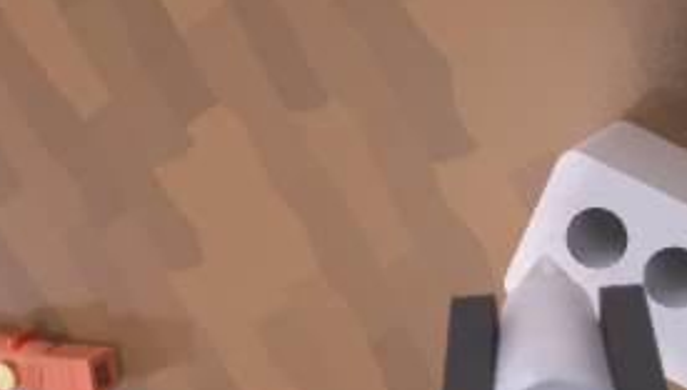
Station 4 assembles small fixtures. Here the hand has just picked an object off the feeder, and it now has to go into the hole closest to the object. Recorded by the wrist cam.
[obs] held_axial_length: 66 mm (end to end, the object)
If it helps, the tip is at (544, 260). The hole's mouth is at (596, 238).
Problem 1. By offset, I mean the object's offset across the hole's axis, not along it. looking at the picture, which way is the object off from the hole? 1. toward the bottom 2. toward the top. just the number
2

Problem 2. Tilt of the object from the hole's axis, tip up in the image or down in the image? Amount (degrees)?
down, 1.1°

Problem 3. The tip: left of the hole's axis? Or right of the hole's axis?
left

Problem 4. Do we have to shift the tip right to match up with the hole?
yes

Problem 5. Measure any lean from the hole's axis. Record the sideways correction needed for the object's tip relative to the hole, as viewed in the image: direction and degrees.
Right, 14.9°

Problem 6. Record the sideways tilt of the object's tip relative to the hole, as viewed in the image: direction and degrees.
Left, 14.9°

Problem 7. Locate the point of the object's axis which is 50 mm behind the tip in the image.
(552, 369)

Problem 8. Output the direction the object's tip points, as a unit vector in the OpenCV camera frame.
[0.04, -0.30, 0.95]

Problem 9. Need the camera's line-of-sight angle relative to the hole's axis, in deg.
16.6°

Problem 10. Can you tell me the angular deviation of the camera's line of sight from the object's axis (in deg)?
12.8°

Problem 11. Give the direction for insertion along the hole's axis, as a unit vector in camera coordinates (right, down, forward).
[0.29, -0.30, 0.91]

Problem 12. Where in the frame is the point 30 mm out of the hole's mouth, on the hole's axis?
(556, 281)

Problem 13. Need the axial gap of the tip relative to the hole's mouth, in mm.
29.2 mm

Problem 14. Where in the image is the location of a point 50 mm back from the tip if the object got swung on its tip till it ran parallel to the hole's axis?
(427, 371)

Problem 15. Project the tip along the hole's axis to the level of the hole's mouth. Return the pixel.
(585, 221)
